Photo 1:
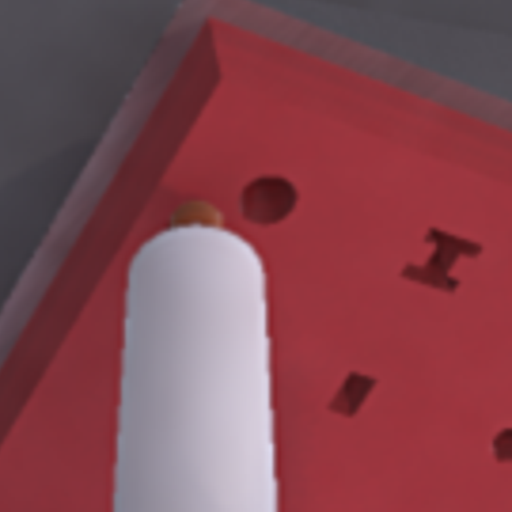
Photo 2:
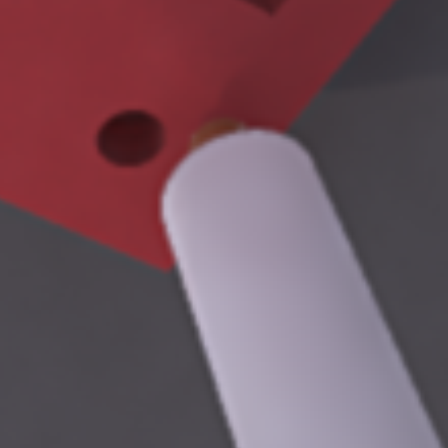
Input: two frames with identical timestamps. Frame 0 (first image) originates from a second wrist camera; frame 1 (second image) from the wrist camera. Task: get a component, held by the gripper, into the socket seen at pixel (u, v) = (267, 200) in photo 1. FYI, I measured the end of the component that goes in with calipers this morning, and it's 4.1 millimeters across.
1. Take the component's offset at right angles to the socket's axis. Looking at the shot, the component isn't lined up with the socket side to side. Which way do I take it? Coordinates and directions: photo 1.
Right
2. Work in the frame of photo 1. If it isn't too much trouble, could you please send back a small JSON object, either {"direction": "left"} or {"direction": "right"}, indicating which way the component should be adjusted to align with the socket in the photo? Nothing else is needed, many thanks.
{"direction": "right"}
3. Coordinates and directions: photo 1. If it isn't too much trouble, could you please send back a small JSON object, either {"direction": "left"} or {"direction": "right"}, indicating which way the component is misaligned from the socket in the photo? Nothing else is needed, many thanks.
{"direction": "left"}
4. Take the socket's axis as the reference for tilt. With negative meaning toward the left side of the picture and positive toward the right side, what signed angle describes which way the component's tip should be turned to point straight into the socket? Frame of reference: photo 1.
-7°
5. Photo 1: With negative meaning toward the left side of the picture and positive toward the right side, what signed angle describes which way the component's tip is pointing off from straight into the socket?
+7°
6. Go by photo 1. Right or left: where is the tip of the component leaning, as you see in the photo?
right
